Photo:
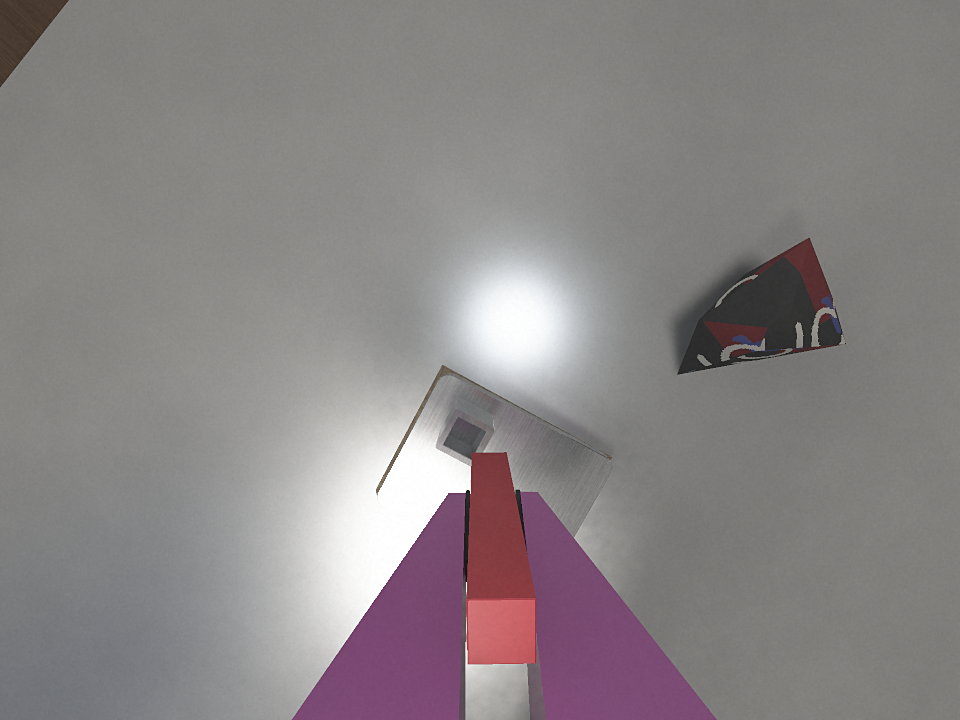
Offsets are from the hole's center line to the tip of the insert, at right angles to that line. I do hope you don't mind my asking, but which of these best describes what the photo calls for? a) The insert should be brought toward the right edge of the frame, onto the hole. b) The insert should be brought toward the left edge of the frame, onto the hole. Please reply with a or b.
b
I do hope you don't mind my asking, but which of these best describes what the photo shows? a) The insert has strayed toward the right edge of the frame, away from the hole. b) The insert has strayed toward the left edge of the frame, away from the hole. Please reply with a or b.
a
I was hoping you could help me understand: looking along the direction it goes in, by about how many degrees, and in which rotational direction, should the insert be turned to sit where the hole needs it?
29.0° clockwise
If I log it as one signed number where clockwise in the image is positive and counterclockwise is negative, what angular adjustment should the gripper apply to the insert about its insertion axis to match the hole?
29.0°
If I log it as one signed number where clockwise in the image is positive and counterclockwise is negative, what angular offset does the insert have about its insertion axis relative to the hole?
-29.0°
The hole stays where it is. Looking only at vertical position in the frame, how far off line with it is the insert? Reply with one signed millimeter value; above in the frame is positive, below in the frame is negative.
-4 mm
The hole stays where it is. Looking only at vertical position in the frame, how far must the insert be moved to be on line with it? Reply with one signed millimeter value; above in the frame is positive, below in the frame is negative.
+4 mm
